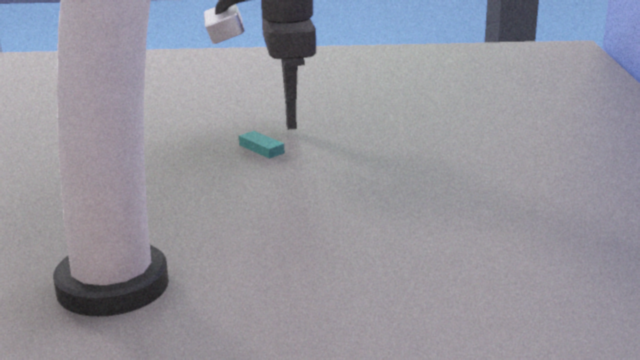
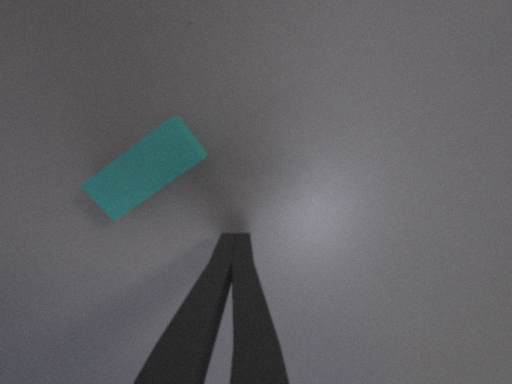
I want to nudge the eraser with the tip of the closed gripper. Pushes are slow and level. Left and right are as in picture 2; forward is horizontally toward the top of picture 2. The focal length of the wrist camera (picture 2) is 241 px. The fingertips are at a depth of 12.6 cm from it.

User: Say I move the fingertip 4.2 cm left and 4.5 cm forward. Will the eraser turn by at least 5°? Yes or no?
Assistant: Yes
